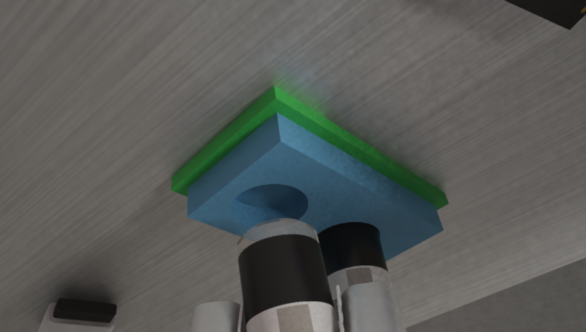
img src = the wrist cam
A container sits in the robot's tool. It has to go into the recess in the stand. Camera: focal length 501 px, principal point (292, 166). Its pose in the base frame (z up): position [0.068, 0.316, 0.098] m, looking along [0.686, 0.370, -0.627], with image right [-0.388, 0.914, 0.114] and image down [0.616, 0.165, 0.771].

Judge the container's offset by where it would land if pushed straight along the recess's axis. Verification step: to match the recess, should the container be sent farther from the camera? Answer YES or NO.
YES
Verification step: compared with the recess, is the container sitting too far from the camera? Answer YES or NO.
NO
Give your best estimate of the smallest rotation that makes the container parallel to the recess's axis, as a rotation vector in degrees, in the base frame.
[4, -1, 0]
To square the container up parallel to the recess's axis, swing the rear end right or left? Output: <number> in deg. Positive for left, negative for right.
4
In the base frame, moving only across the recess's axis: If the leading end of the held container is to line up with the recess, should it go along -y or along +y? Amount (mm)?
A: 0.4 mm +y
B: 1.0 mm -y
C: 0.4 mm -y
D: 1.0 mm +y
D
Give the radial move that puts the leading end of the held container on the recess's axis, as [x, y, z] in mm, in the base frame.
[4.6, 1.0, 0.0]
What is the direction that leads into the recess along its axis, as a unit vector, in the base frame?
[0.00, 0.00, -1.00]
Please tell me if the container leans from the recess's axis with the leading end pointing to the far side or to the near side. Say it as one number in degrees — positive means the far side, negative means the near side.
-3
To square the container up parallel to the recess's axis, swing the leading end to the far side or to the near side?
far side
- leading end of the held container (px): (276, 235)
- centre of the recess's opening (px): (269, 207)
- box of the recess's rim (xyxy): [230, 184, 308, 229]
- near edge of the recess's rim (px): (267, 184)
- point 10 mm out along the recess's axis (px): (272, 237)
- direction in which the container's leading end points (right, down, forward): [-0.18, -0.79, 0.58]
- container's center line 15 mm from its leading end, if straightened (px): (281, 286)
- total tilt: 4 degrees
